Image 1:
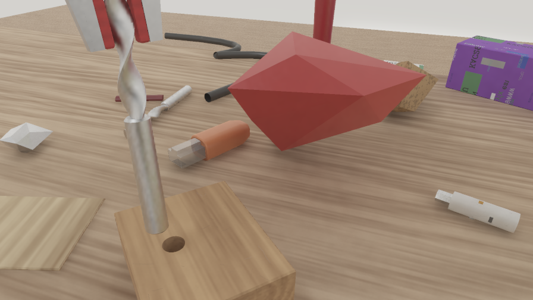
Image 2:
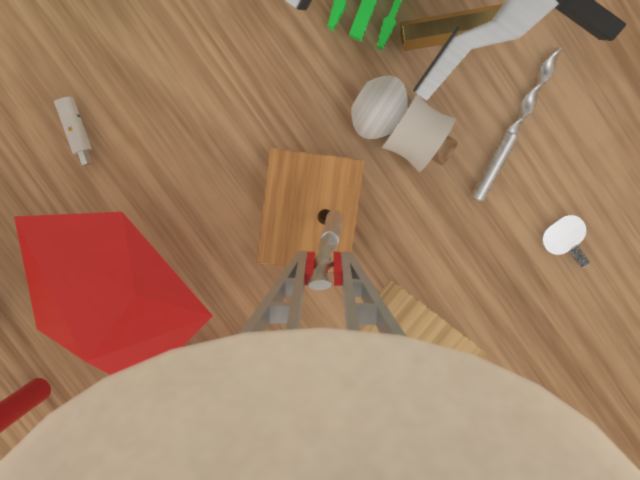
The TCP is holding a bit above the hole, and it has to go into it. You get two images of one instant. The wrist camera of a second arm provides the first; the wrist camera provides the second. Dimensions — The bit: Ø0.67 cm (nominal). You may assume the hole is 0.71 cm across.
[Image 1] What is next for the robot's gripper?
Swing the bit's tail end 9.9 degrees to the near side, pivoting on its leading end. Shift the bit 3.9 mm right and 1.8 mm to the far side. Then push it straight in.
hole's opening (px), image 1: [173, 244]
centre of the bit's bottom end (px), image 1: [157, 229]
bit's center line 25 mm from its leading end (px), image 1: [142, 150]
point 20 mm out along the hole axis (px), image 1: [165, 192]
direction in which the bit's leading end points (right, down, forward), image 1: [0.05, 0.93, 0.36]
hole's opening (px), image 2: [325, 216]
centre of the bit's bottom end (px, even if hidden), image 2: [334, 217]
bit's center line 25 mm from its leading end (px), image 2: [331, 233]
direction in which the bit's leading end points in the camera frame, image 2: [0.07, -0.28, 0.96]
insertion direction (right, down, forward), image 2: [0.03, -0.11, 0.99]
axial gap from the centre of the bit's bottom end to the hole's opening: 8.8 mm
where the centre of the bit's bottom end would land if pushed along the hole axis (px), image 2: [335, 215]
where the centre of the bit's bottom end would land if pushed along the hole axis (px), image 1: [161, 251]
